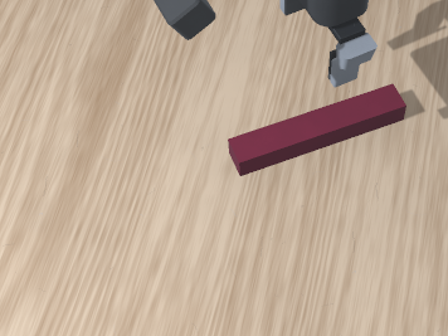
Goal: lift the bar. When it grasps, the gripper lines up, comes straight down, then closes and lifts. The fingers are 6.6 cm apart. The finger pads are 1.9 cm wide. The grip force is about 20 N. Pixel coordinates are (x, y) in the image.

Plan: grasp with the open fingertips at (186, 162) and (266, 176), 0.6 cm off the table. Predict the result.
A finger catches its edge, and pushes it aside.
